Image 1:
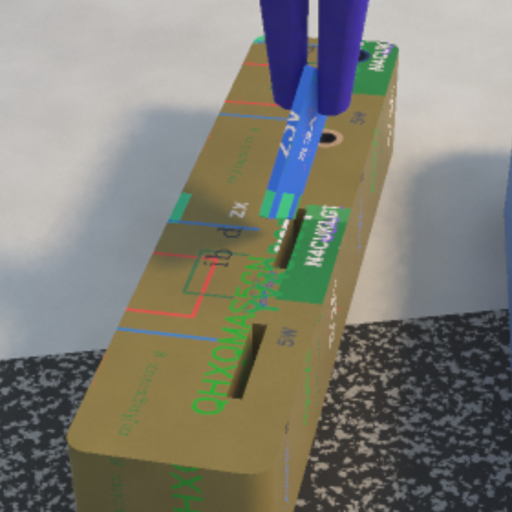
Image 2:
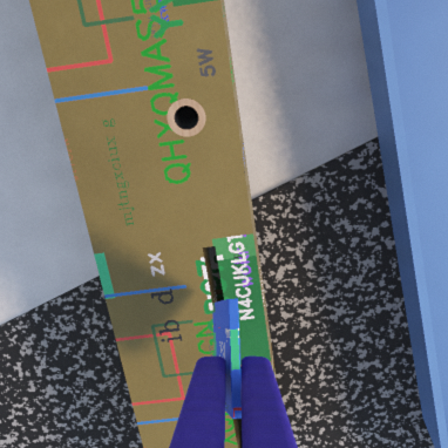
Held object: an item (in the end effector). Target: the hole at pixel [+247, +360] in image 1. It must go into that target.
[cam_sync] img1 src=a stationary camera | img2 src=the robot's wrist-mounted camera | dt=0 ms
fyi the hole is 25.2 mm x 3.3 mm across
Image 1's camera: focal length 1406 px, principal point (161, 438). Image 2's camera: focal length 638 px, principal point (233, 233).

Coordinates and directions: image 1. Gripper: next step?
Tilt the item's rear end 18° to the left and 28° nearer to the camera, pivoting on its leading end. Twist it 8° anticlockwise, as seen from its rear end. Move the item 6.5 mm to the left and 34.8 mm nearer to the camera. Then slide it straight in.
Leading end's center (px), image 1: (277, 218)
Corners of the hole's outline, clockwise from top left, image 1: (252, 323), (267, 324), (242, 399), (225, 397)
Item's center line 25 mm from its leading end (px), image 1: (312, 104)
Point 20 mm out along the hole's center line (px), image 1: (245, 279)
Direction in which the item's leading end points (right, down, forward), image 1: [-0.28, 0.93, 0.23]
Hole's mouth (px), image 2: (239, 427)
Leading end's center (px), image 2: (218, 350)
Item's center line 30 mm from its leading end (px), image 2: (234, 357)
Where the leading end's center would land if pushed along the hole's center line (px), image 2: (219, 325)
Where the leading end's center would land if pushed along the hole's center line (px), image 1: (277, 263)
